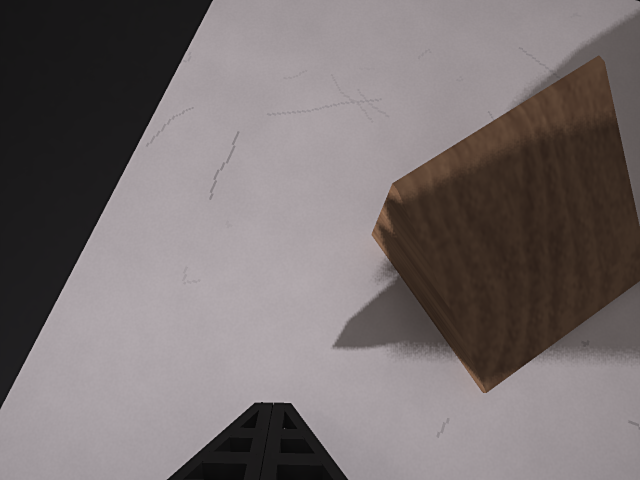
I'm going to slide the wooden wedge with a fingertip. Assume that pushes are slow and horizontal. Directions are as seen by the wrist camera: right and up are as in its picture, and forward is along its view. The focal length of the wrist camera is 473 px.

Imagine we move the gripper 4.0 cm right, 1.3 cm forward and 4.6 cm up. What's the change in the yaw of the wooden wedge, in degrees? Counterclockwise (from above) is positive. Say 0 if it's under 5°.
-6

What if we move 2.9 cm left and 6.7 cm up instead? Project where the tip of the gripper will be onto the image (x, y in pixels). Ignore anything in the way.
(155, 133)
